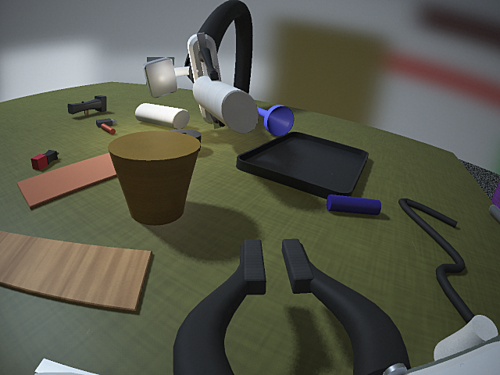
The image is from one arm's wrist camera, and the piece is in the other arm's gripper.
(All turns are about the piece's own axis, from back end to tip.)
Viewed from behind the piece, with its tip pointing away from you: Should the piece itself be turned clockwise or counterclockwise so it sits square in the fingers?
Counterclockwise
